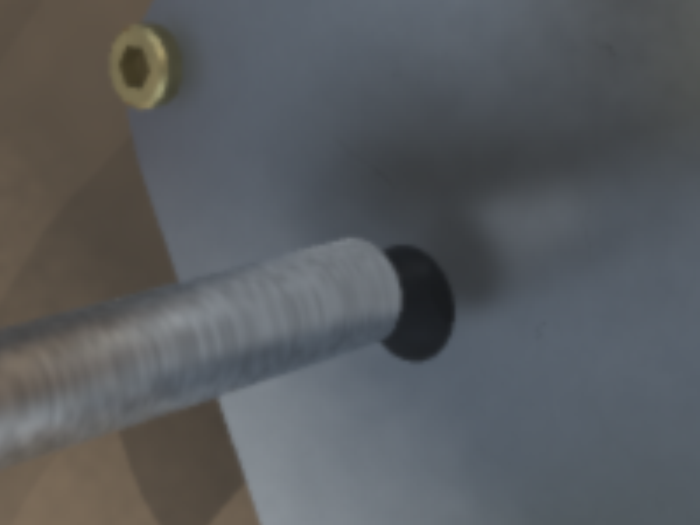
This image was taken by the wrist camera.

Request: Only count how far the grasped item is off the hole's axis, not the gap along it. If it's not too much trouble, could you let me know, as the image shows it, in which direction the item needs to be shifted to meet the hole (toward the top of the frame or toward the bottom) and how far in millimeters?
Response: Toward the bottom of the frame, 2 mm

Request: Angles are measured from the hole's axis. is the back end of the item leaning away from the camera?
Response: no

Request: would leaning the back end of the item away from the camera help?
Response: yes

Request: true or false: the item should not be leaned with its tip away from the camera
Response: true

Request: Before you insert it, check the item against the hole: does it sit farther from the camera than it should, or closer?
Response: Closer
